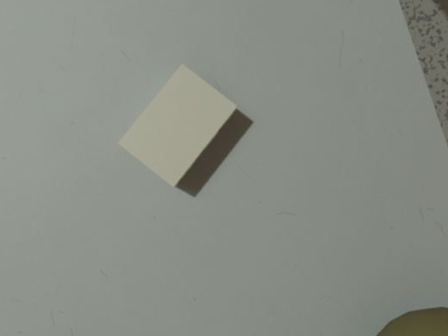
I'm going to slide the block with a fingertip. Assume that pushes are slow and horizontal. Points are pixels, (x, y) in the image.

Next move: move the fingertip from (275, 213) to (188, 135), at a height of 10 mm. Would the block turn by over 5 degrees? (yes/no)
no
